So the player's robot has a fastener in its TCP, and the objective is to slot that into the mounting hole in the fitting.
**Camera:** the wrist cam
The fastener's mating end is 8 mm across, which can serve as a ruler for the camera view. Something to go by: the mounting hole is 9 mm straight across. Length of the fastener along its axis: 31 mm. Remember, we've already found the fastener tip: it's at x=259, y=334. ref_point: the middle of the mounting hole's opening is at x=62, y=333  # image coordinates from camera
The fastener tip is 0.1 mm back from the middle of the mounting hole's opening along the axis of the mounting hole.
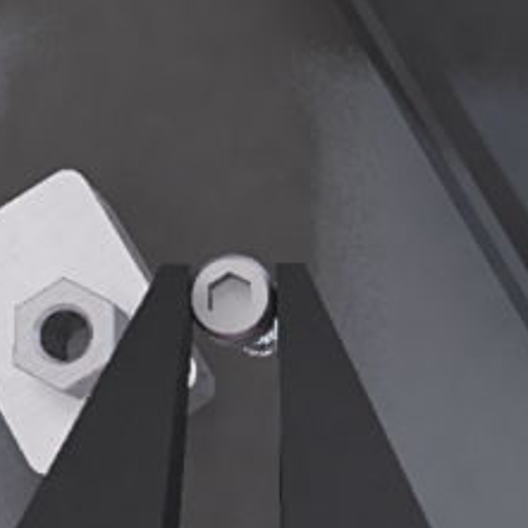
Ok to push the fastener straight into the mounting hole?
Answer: Not yet. Move the fastener 34.0 mm left and 0.8 mm toward the top of the picture. Then slide it straight in.
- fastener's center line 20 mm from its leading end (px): x=241, y=311
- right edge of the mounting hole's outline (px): x=88, y=333
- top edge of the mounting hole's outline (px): x=63, y=308
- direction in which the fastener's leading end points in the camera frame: [0.12, 0.22, 0.97]
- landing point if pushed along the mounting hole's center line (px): x=259, y=334
